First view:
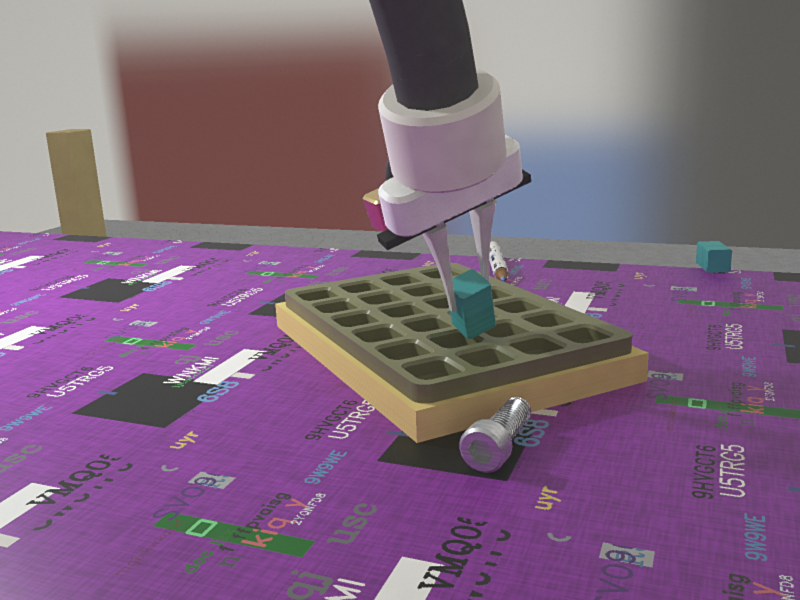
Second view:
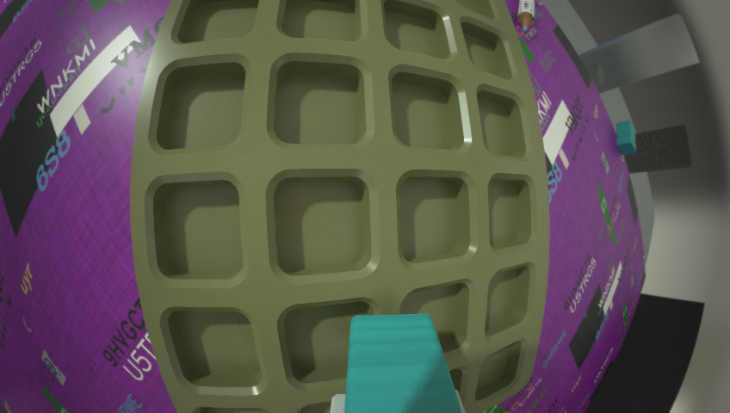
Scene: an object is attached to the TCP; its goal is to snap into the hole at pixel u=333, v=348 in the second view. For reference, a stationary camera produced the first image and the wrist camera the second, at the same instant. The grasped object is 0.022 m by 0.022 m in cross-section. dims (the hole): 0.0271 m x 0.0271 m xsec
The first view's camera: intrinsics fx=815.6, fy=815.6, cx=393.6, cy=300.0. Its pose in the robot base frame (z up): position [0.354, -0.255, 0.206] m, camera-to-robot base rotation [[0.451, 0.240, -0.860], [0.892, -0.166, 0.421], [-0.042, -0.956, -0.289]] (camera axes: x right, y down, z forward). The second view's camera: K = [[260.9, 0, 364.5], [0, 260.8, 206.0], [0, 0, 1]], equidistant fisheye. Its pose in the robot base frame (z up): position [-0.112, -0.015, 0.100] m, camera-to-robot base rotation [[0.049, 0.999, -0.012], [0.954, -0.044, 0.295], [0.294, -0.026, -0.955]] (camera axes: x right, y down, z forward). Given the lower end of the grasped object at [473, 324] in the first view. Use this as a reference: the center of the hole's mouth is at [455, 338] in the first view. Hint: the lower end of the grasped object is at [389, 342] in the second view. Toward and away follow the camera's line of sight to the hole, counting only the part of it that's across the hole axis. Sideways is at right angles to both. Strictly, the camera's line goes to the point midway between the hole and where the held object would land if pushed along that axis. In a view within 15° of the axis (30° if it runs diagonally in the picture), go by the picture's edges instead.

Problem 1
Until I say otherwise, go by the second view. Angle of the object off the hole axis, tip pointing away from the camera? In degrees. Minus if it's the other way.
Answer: -8

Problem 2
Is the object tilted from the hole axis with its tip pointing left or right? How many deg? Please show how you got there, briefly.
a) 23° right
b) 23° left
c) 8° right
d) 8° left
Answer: Tip at [389, 342]
20 mm back along its center line: [396, 398]
If it were straight, that would be at [423, 378]
The difference has a component of 33.3 px left
At about 4.35 px/mm, that's 33.3 / 4.35 = 7.7 mm
Its back end leans asin(7.7 / 20) = 23° that way, so its tip points right
=> a
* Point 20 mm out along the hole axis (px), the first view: [454, 308]
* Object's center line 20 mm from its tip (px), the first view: [470, 300]
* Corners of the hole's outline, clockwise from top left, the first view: [426, 336], [462, 328], [484, 340], [447, 348]
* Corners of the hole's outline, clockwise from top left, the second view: [282, 311], [375, 301], [378, 375], [294, 388]
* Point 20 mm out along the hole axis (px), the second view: [350, 387]
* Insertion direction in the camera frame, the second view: [-0.29, 0.03, 0.96]
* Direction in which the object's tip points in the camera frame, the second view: [0.00, -0.27, 0.96]
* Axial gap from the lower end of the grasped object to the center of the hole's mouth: 5.9 mm
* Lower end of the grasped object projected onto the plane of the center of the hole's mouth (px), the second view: [382, 334]
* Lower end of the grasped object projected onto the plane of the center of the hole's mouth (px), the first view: [474, 332]
